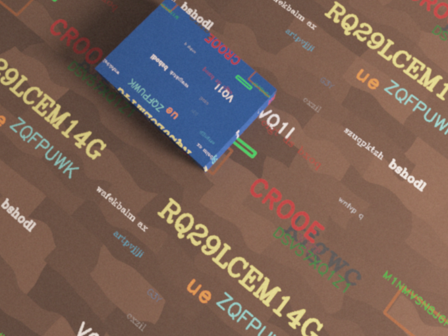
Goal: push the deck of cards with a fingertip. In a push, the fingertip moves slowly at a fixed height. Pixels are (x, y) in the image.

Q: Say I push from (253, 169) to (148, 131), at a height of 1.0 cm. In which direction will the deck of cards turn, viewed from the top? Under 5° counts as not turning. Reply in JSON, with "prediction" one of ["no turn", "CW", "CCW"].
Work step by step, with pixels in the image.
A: In the image, it goes mostly left.
The center of mass is at (186, 84).
The push's line passes below the center of mass.
Pushing left, below the center of mass, turns it clockwise.
Answer: {"prediction": "CW"}
